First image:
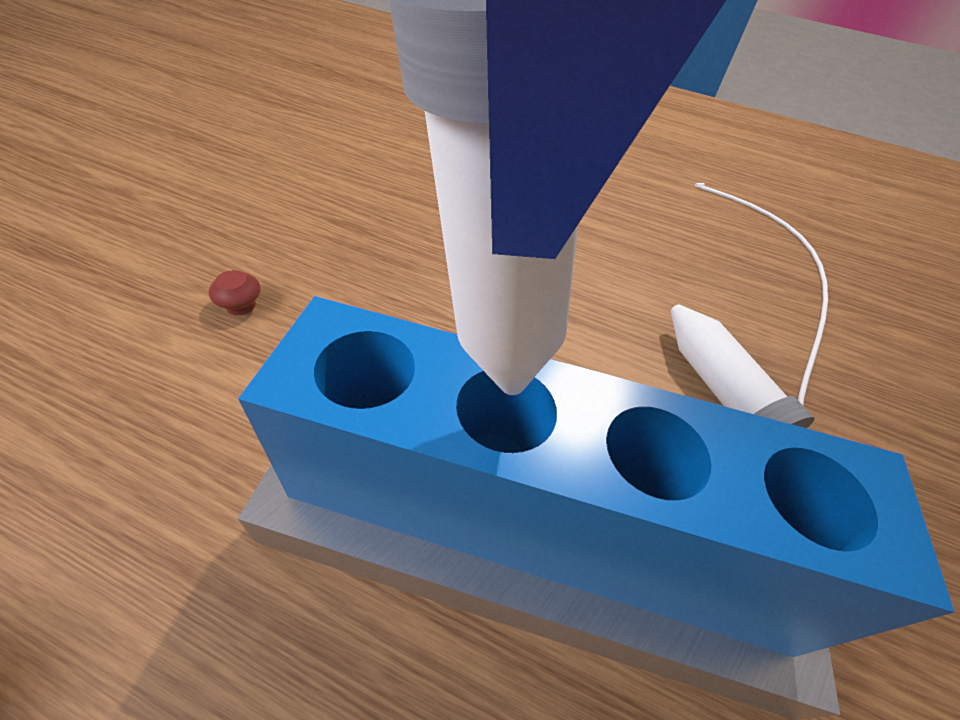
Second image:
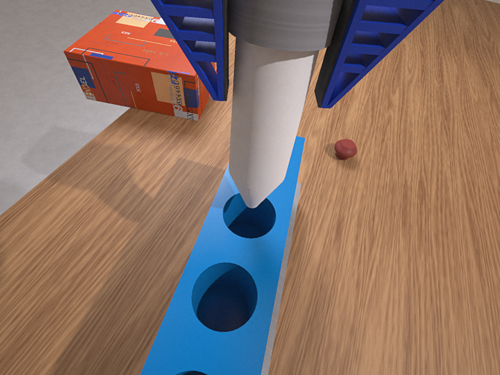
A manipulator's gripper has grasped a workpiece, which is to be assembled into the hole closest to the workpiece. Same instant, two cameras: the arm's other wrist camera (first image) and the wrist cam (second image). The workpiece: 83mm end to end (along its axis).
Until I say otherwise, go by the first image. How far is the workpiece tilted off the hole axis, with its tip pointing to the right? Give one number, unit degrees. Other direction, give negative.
8.7
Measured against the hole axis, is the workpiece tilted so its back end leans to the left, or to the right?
left
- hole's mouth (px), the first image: (507, 407)
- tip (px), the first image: (512, 385)
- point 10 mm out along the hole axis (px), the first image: (512, 385)
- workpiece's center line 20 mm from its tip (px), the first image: (511, 330)
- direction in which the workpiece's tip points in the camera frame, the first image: [0.06, 0.64, 0.77]
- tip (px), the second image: (251, 203)
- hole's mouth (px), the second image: (249, 213)
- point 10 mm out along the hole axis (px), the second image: (251, 203)
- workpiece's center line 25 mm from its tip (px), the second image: (258, 162)
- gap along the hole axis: 9.9 mm
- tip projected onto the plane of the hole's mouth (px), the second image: (249, 213)
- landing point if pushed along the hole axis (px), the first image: (507, 407)
